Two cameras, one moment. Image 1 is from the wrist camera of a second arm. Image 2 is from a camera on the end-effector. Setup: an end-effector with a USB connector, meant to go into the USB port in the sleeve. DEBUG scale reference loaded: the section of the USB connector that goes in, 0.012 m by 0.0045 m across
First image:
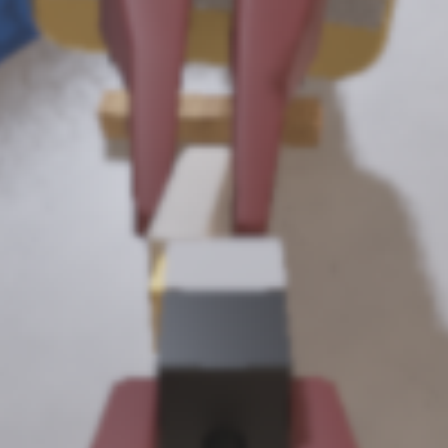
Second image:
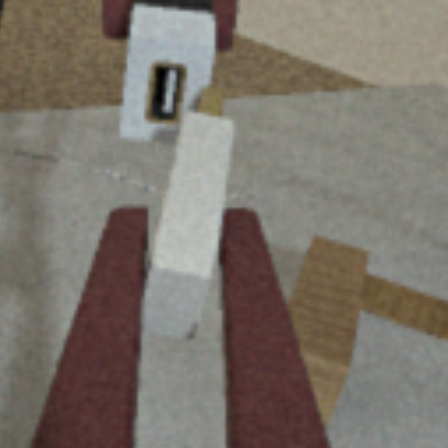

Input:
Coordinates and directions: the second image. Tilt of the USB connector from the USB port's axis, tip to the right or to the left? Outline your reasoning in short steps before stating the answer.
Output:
Tip at x=209, y=111
50 mm back along its center line: x=173, y=302
If it were straight, that would be at x=214, y=304
The difference has a component of 41.9 px to the left
At about 6.76 px/mm, that's 41.9 / 6.76 = 6.2 mm
Its tail end leans asin(6.2 / 50) = 7° that way, so its tip points to the right
Final answer: Right
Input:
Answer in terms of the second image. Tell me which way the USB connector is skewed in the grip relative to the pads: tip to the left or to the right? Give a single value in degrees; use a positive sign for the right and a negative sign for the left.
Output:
7
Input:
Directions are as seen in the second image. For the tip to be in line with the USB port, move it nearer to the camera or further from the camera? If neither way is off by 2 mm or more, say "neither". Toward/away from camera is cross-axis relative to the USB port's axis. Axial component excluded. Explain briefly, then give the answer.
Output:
The second image: tip at x=209, y=111, USB port at x=165, y=93
The first image: tip at x=164, y=323, USB port at x=223, y=309
Let g be the gap along the axis, d the offset away from the second image's camera, and s the offset to the right in the second image
s ≈ 8.5 mm
In the second image it looks 3.2 mm out along the axis: 0.56 g + 0.83 d - 0.04 s = 3.2
In the first image it looks -2.1 mm out along the axis: 0.54 g - 0.83 d + 0.1 s = -2.1
Solving: g = 0.5 mm, d = 3.9 mm
Final answer: Nearer
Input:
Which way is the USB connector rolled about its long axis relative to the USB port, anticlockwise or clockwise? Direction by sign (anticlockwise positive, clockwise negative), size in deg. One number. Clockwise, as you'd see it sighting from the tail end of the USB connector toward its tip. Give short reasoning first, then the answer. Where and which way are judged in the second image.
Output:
Across its tip, its midline runs from x=197, y=109 to x=220, y=114
Matched to the USB port, that would run from x=197, y=109 to x=220, y=113
So it's rolled about 2° clockwise
Final answer: -2
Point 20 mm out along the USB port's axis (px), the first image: x=223, y=244
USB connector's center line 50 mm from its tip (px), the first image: x=209, y=185
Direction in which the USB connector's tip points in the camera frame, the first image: [-0.12, 0.37, -0.92]
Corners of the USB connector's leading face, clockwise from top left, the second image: x=203, y=84, x=226, y=89, x=214, y=137, x=192, y=133
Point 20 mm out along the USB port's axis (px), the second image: x=162, y=157
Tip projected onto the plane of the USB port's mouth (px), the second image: x=208, y=110
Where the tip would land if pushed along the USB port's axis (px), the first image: x=164, y=325
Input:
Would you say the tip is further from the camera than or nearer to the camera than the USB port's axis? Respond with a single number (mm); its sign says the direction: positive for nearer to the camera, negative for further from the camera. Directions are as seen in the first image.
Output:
-3.3
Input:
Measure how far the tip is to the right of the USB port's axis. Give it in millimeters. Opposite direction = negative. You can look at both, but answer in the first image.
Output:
-8.8
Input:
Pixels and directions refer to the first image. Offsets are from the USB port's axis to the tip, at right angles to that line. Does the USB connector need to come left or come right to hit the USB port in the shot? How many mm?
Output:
Right, 8.8 mm
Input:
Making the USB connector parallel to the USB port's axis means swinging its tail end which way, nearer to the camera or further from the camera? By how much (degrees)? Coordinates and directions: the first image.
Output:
0°
